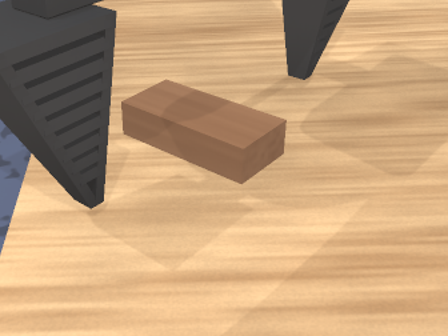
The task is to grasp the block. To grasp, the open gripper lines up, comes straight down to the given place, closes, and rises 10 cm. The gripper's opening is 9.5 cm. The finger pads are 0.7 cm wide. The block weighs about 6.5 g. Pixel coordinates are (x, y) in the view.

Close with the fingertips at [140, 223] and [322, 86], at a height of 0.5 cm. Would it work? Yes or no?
Yes
